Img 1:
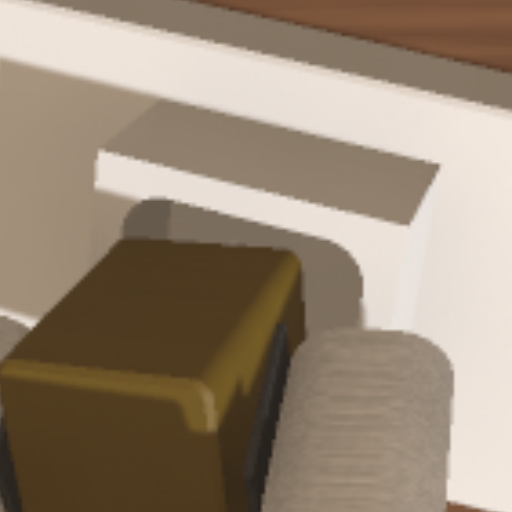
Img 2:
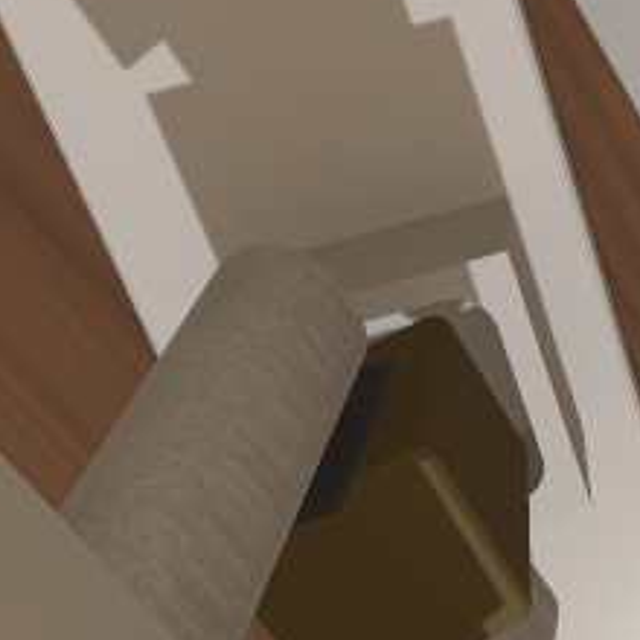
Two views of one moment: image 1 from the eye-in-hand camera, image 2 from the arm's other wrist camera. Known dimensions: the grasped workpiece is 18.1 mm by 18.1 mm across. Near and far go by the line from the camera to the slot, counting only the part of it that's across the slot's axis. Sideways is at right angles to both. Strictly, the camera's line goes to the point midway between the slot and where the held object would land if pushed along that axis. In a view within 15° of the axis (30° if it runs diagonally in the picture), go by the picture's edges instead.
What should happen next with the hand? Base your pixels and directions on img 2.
Turn the grasped workpiece 10.9 degrees clockwise, as seen from its tail end. Then guide it straight in.
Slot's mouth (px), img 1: x=231, y=331
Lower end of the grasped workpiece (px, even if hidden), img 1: x=214, y=330
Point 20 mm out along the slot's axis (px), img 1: x=155, y=440
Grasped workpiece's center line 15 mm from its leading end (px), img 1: x=157, y=410
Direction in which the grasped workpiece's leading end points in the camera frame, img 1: [0.09, -0.31, 0.95]
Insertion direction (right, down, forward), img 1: [0.09, -0.31, 0.95]
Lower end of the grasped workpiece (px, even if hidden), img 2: x=402, y=425
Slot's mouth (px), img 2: x=402, y=429
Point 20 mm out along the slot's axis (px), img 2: x=383, y=549
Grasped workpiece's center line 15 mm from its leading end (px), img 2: x=389, y=512
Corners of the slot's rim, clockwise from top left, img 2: x=233, y=358, x=484, y=288, x=554, y=492, x=323, y=561
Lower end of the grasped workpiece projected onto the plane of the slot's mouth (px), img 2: x=403, y=417
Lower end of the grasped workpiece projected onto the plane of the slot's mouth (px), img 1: x=220, y=323
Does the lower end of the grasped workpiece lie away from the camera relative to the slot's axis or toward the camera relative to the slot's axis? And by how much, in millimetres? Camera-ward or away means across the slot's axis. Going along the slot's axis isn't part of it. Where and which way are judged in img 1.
0.0 mm
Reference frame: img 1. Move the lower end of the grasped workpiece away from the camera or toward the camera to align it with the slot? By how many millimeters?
0.0 mm
